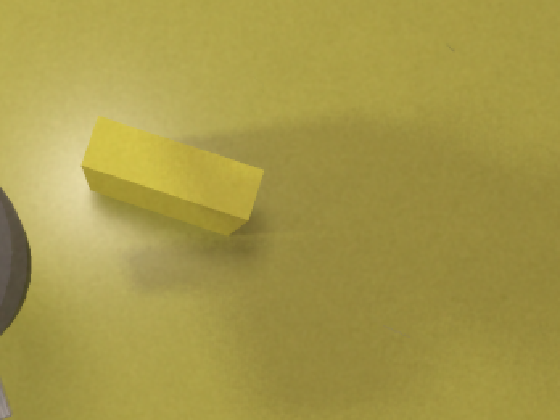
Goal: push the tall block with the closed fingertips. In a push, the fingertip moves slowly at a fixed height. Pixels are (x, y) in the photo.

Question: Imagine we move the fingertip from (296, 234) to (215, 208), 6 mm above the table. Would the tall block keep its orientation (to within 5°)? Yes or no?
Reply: Yes
